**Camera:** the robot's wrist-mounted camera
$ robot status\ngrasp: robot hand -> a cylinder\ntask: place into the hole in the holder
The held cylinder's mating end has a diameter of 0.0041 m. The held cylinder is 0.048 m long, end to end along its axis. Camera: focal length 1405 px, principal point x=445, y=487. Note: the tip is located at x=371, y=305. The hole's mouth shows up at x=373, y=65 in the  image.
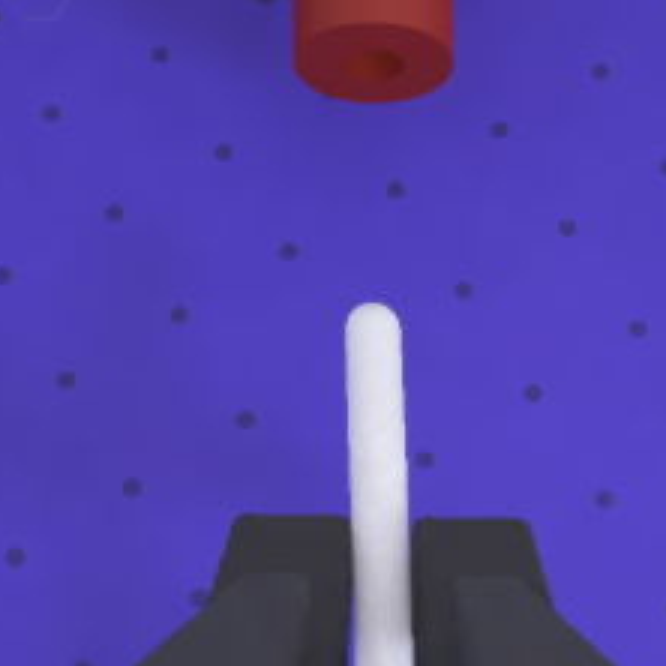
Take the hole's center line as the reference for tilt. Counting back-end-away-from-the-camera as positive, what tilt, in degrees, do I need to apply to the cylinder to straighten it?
2.9 degrees

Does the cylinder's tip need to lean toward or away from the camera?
It needs to lean toward the camera.

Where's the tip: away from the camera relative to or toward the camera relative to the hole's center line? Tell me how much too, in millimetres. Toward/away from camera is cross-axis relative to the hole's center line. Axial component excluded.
0.5 mm toward

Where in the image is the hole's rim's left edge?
x=342, y=65

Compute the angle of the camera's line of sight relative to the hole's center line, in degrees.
61.0

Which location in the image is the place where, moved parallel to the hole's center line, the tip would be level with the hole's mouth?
x=369, y=62

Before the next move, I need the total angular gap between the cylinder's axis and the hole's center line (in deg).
3.3
